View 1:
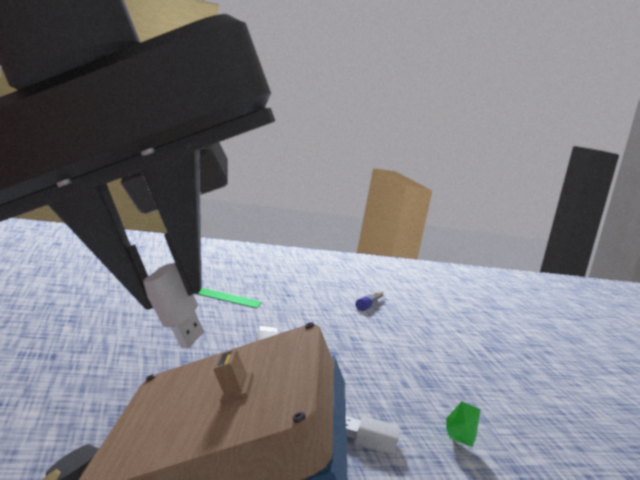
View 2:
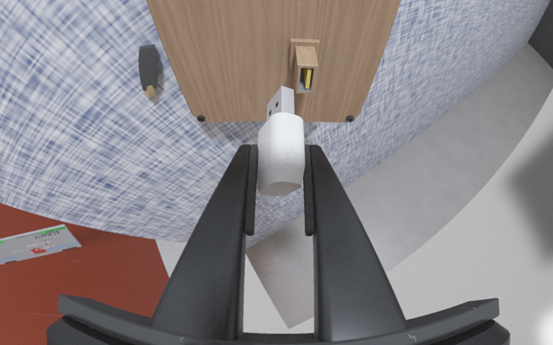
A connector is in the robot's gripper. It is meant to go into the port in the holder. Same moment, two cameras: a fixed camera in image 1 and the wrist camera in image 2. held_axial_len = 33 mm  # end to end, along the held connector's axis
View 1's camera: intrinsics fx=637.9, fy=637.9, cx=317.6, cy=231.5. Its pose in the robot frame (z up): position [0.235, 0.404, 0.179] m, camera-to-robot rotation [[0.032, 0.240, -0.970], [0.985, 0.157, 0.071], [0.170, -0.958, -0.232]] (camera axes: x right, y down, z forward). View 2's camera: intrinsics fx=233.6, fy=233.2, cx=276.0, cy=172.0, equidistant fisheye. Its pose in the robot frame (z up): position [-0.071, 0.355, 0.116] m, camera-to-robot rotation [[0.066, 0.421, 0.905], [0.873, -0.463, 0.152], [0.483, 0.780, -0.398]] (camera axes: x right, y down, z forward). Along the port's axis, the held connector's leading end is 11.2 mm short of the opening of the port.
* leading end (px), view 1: (193, 340)
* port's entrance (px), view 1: (224, 358)
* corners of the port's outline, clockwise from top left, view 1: (222, 353), (232, 350), (227, 362), (216, 366)
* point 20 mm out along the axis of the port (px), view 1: (206, 315)
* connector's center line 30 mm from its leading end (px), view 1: (162, 277)
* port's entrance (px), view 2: (306, 80)
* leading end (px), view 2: (279, 97)
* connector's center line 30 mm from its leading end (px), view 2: (279, 180)
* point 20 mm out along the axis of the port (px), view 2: (310, 120)
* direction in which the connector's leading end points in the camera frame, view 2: [0.01, -0.94, 0.34]
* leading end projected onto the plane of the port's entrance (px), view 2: (279, 76)
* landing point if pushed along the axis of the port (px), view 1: (203, 363)
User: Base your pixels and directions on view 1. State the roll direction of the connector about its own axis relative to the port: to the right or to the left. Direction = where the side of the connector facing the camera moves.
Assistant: left
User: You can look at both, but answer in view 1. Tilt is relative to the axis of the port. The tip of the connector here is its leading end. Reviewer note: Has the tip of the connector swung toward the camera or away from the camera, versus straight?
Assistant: The tip has swung 6.4° away from the camera.
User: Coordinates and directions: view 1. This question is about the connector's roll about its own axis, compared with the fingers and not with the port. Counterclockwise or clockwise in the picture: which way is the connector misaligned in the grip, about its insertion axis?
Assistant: clockwise
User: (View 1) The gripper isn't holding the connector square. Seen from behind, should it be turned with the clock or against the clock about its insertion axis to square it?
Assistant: It should be turned against the clock.
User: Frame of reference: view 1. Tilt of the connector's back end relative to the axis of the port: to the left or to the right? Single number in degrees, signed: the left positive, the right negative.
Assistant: 2.4
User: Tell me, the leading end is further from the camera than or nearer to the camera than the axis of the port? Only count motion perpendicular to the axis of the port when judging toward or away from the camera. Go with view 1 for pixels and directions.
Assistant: further
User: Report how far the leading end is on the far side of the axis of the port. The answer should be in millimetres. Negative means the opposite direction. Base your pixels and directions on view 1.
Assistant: 4.9
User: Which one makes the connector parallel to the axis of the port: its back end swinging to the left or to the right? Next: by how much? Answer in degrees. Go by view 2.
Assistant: right, 0.7°
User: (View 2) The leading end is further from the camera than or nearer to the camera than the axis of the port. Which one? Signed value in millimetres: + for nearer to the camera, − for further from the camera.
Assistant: 2.5
